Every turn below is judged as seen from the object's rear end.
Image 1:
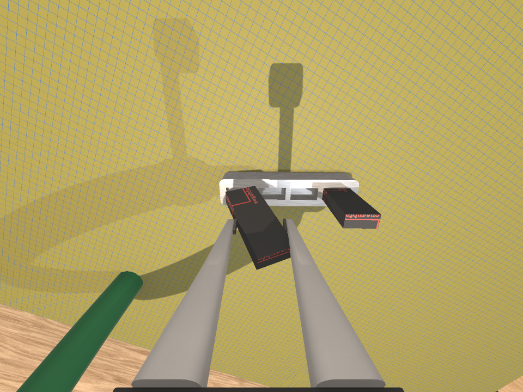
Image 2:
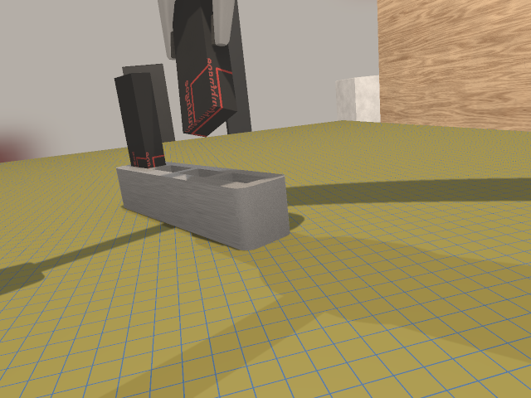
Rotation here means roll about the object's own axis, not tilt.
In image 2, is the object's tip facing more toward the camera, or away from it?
toward
